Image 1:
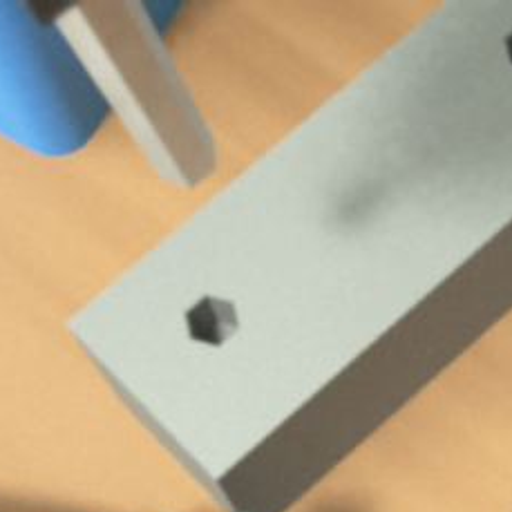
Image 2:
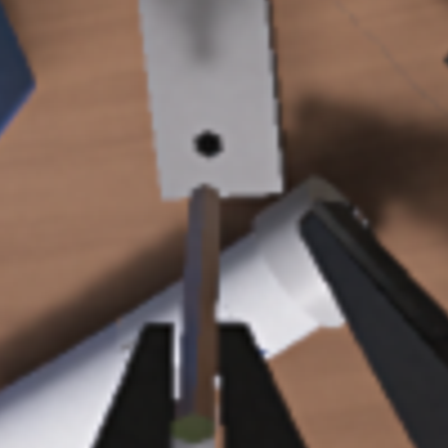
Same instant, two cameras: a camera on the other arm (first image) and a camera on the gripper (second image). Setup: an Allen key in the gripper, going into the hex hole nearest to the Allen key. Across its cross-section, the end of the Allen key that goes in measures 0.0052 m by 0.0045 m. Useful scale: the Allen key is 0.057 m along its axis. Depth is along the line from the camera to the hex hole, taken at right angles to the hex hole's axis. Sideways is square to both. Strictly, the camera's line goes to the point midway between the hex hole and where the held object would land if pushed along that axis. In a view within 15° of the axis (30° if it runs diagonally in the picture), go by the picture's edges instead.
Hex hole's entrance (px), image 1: (212, 319)
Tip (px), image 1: (187, 158)
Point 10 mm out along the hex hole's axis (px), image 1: (189, 271)
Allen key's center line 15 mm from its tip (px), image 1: (129, 61)
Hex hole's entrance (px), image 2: (208, 144)
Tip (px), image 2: (204, 196)
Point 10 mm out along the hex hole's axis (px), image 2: (202, 166)
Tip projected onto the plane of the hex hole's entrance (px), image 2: (219, 129)
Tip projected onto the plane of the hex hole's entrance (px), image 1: (250, 316)
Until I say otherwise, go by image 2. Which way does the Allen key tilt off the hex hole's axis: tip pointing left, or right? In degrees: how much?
5° left
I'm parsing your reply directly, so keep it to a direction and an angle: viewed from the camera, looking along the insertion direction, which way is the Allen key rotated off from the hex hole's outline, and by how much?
clockwise 5°
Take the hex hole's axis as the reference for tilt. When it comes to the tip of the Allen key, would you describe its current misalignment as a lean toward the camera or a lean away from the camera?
Toward
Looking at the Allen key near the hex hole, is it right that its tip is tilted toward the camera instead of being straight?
Yes
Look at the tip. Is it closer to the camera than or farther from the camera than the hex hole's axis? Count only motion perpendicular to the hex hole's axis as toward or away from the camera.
Closer
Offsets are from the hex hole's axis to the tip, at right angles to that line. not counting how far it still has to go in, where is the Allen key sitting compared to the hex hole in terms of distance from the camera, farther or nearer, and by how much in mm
nearer, 3 mm
